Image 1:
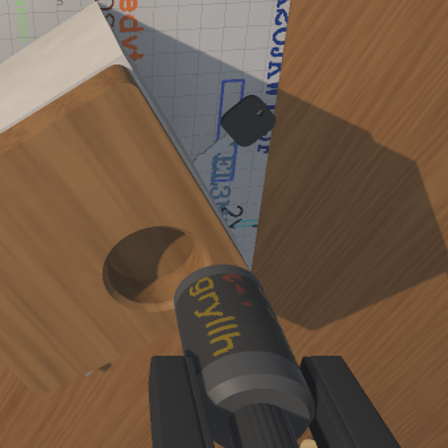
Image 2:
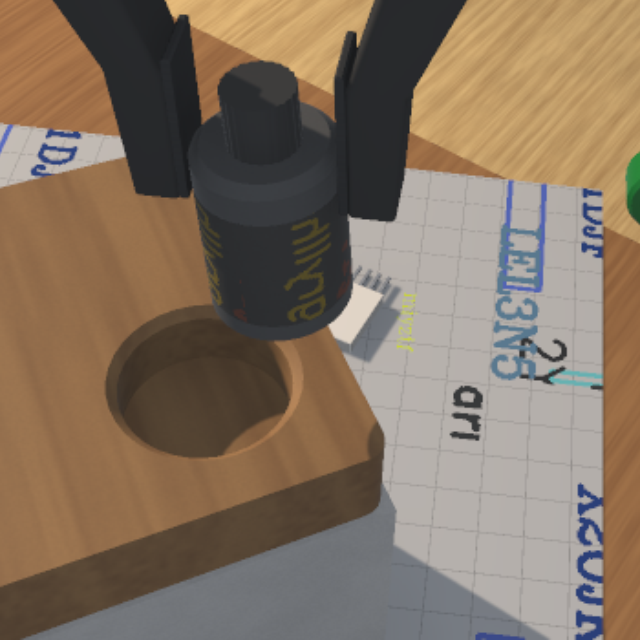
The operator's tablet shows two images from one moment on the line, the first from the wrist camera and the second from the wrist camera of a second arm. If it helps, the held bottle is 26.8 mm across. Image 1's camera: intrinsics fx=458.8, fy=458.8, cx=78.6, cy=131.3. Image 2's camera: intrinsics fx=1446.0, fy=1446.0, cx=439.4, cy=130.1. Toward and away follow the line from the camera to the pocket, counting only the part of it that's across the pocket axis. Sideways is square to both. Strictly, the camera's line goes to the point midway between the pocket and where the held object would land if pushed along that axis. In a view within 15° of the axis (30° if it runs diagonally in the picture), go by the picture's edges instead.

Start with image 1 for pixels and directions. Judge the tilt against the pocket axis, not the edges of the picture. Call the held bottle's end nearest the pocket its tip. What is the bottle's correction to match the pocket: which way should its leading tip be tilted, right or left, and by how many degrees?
Left, 4 degrees
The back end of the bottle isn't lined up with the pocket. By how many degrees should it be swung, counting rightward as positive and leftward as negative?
+4°
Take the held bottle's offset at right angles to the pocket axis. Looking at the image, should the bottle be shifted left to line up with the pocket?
Yes
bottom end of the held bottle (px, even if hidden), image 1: (216, 294)
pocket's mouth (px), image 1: (156, 271)
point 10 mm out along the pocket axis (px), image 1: (163, 292)
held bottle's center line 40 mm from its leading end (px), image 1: (258, 425)
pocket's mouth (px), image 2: (205, 378)
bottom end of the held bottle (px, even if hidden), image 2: (283, 293)
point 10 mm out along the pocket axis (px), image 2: (203, 345)
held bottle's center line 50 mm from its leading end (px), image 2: (258, 91)
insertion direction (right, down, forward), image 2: [-0.07, 0.74, 0.67]
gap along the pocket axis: 19.5 mm
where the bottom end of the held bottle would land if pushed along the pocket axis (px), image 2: (283, 359)
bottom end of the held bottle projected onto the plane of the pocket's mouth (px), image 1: (198, 252)
